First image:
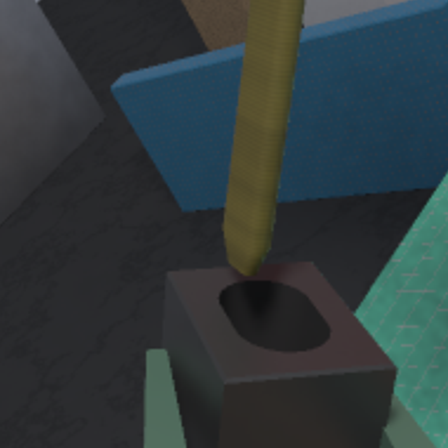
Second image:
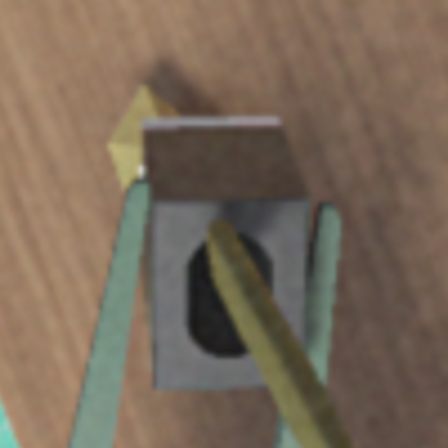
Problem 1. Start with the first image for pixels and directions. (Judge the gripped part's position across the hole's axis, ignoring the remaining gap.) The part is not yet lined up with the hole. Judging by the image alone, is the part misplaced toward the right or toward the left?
Toward the left
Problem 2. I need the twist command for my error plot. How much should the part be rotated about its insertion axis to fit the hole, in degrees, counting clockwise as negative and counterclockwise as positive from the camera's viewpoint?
-9°
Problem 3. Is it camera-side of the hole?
No.
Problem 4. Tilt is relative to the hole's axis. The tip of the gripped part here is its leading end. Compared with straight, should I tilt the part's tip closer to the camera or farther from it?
Farther from the camera.
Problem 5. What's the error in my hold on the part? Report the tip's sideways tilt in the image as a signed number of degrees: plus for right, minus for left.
-2°
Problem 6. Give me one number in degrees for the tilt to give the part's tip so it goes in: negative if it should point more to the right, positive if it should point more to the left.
-2°
